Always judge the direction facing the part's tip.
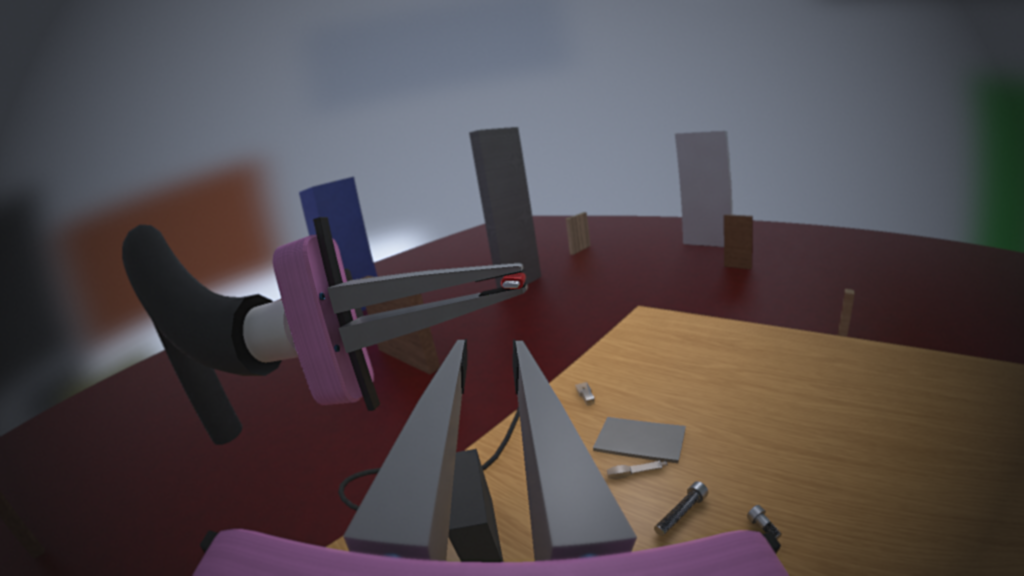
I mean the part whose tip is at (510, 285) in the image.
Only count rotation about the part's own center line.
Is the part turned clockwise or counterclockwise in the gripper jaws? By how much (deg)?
Clockwise, 14°
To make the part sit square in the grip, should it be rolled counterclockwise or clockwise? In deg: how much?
Counterclockwise, 14°
